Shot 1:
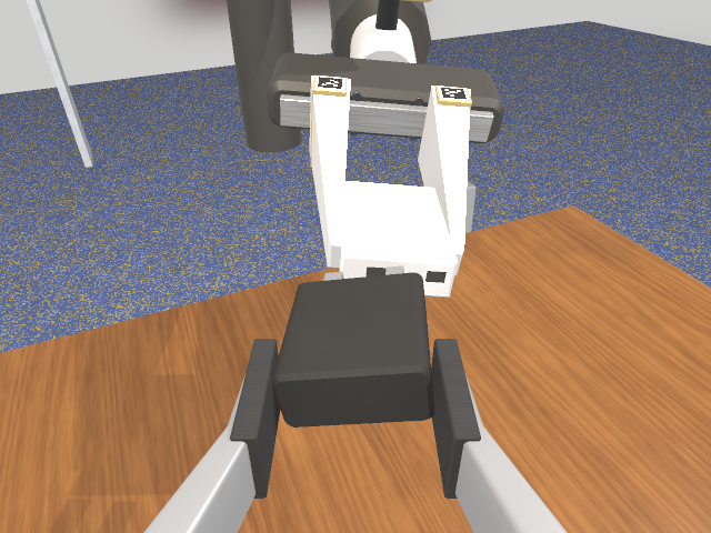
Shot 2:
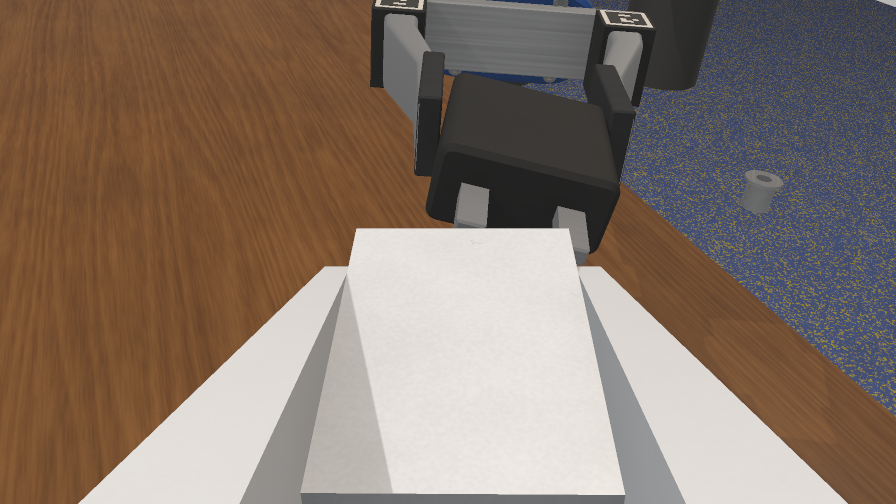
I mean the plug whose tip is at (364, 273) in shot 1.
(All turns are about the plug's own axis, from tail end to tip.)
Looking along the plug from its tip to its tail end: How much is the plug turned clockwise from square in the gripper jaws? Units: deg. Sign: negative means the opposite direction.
8.9
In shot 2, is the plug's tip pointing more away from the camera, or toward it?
Toward
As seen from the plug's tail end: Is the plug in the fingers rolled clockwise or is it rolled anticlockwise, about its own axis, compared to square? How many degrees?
8.9 deg anticlockwise
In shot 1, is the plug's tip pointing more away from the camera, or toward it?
Away
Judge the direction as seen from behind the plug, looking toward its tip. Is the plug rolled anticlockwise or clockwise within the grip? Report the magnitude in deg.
8.9 deg anticlockwise
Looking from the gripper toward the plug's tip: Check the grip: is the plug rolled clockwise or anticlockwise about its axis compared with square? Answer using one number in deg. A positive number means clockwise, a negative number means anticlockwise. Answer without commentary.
-8.9
